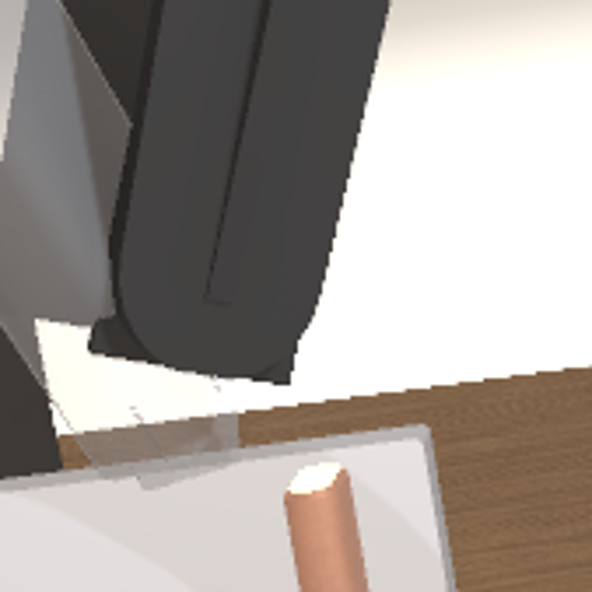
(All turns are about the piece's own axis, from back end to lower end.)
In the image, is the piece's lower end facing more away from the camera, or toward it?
away
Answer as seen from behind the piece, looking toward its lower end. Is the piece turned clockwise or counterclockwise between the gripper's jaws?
clockwise
